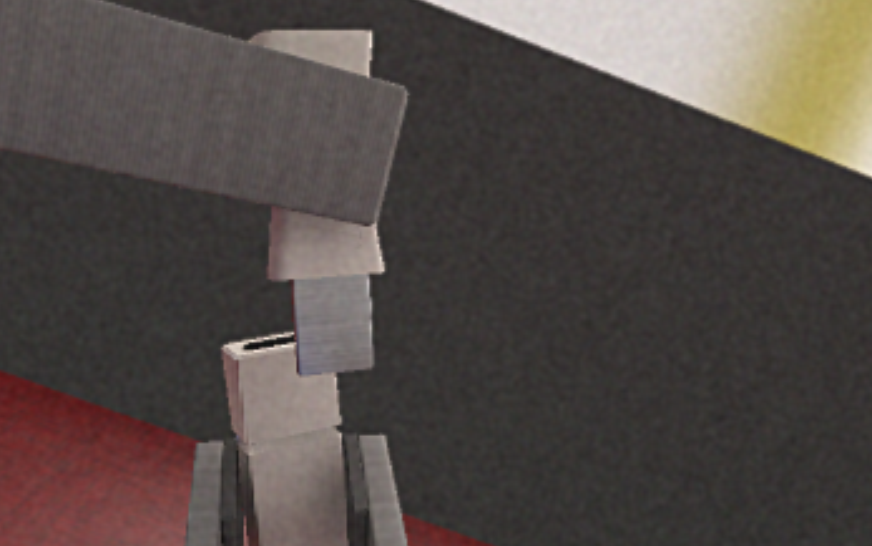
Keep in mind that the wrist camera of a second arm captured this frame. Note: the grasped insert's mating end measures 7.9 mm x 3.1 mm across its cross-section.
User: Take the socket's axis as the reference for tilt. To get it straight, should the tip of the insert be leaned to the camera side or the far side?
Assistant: Lean it 8° to the far side.

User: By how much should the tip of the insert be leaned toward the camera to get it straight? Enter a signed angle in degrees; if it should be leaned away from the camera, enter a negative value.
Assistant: -8°

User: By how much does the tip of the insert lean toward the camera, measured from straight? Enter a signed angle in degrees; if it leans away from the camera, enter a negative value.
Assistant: 8°

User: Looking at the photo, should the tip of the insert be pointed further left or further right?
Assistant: It should be pointed further right.

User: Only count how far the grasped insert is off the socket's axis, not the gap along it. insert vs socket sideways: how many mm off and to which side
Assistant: 5.6 mm, right

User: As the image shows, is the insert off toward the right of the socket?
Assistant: Yes

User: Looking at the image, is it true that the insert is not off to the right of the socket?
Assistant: No

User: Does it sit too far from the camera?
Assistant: No.
